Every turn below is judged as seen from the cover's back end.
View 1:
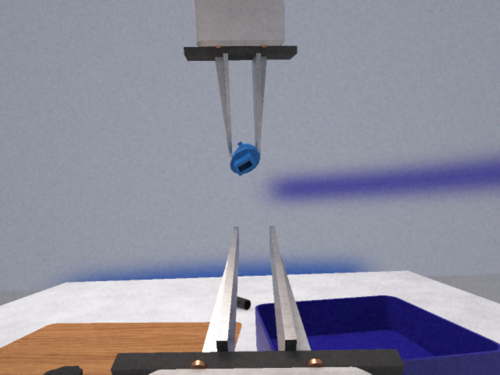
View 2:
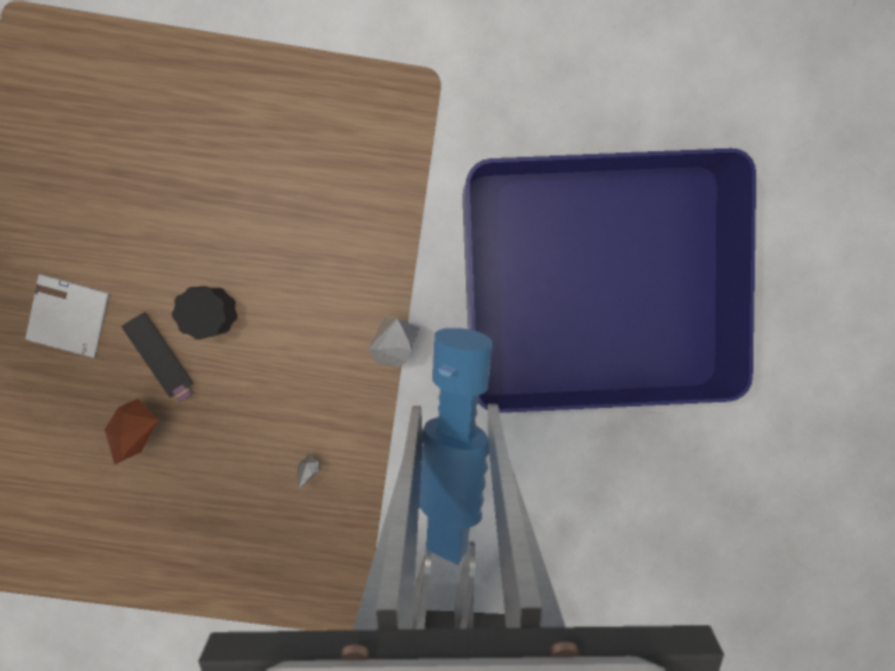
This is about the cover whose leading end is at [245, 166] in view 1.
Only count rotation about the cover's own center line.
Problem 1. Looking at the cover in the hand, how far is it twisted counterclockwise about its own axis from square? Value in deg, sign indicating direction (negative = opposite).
-29
